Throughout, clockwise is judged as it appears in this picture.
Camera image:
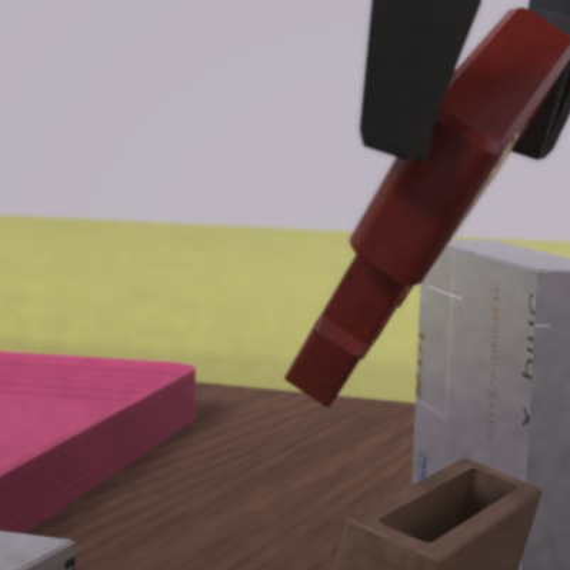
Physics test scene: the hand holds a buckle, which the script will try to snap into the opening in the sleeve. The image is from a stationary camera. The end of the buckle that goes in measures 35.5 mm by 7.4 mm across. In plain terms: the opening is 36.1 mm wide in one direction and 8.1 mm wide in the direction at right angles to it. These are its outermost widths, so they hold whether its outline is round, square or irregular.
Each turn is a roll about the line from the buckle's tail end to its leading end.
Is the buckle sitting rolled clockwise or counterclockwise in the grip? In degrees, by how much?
Counterclockwise, 16 deg
